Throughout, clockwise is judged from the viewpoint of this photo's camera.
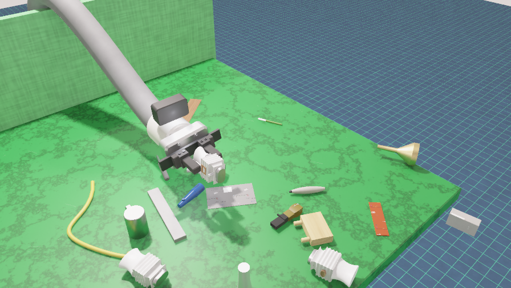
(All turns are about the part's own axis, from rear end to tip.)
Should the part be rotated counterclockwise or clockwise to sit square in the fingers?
Counterclockwise
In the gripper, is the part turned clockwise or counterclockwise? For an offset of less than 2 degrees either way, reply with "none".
Clockwise
